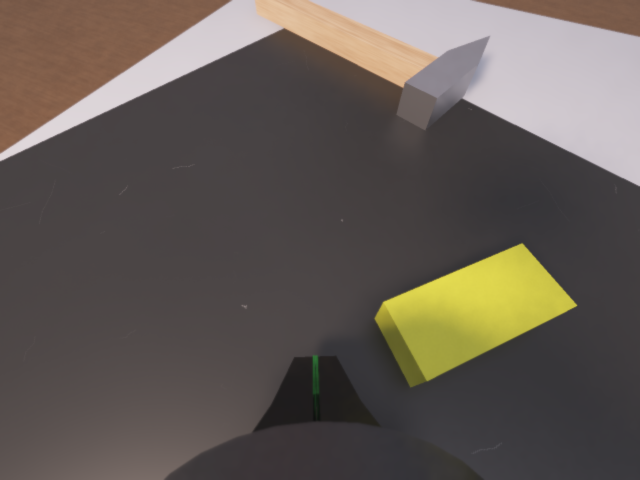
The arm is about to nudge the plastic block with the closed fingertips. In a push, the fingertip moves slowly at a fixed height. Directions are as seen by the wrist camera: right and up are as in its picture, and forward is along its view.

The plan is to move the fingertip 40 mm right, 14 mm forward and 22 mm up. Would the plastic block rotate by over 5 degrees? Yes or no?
Yes

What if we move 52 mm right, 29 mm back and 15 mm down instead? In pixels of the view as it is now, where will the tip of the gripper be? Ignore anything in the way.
[498, 469]

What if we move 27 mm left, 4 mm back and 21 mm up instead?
[242, 321]
